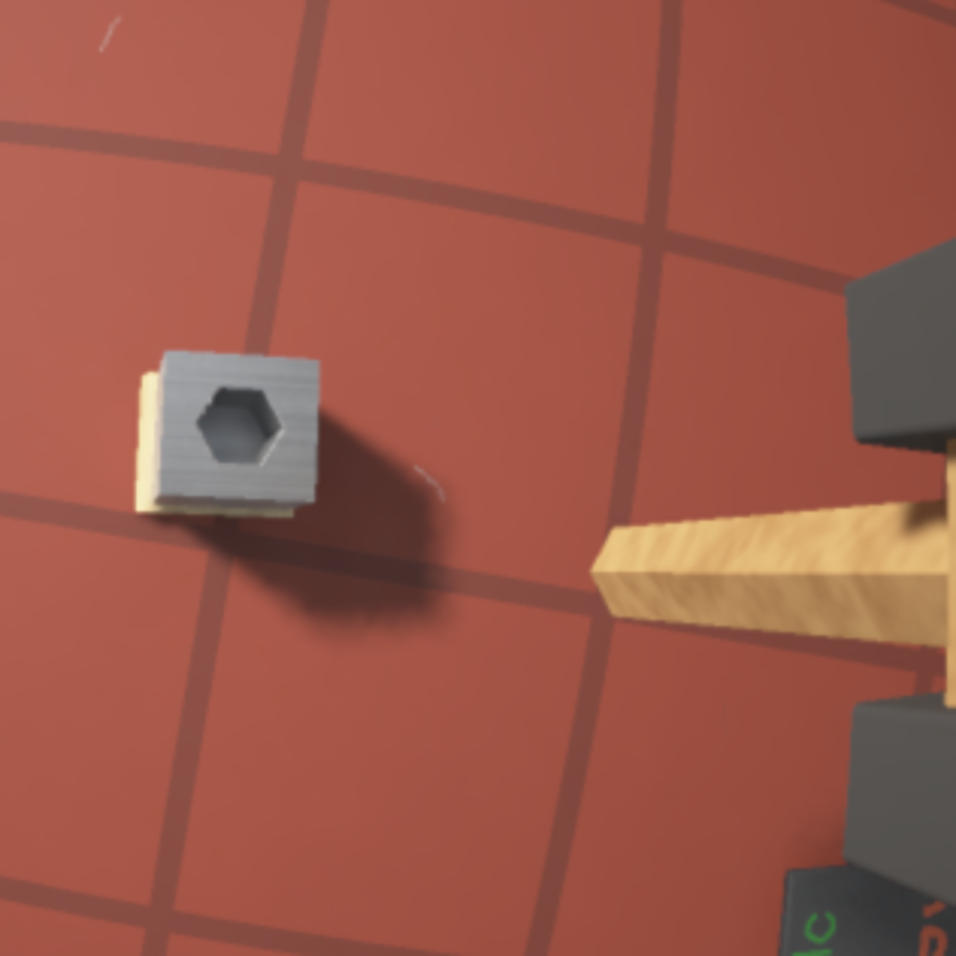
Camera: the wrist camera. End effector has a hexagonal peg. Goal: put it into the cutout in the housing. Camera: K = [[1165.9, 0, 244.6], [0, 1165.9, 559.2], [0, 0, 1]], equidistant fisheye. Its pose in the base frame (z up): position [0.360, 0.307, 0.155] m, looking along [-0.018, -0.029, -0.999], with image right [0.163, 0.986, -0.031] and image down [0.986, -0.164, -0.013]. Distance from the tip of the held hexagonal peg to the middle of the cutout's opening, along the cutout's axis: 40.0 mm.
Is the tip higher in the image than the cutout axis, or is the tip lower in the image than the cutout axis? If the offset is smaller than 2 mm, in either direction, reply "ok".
Lower
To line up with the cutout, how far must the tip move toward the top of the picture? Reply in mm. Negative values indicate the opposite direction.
16.6
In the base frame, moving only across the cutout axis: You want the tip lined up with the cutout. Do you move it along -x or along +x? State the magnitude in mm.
-x, 21.2 mm
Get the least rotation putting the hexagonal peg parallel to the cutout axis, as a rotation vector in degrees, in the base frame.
[-2, 0, 0]
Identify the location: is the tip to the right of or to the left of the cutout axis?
Right
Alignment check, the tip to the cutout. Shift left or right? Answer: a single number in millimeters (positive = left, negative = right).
29.6
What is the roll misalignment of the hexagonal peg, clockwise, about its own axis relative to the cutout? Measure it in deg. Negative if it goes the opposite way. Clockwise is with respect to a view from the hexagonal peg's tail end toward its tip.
-2.1
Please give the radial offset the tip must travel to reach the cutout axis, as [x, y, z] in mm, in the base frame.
[-21.2, -26.2, 4.6]
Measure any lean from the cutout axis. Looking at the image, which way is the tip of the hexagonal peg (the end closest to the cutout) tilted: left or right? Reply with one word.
right
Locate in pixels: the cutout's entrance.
[240, 425]
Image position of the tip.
[635, 572]
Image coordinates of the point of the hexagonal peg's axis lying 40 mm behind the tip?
[920, 572]
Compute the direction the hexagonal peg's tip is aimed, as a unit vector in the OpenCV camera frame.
[-0.09, 0.01, 1.00]
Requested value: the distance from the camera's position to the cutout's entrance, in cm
13.4 cm
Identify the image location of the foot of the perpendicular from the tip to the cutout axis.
[297, 366]
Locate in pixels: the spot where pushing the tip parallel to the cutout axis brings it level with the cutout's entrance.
[488, 571]
